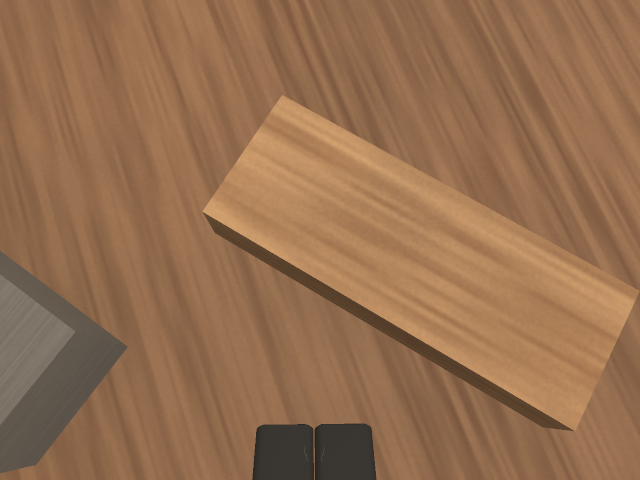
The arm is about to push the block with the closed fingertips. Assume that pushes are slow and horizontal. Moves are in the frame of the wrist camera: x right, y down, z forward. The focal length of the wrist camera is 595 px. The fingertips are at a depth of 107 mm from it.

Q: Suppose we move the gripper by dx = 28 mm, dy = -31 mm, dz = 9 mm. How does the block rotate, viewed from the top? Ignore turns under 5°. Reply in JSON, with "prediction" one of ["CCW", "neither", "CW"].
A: {"prediction": "CCW"}
